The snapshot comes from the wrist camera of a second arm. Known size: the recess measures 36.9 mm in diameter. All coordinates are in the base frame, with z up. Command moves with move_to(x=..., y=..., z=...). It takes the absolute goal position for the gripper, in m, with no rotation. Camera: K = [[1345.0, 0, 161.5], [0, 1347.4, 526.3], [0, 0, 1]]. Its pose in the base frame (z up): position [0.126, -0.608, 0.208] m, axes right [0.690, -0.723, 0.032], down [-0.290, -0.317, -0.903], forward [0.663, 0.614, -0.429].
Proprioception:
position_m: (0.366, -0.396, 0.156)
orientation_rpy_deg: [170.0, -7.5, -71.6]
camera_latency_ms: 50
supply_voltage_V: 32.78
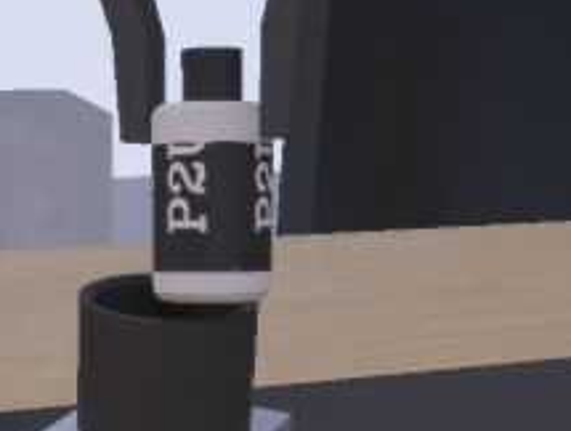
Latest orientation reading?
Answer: [170.0, -7.5, -71.6]
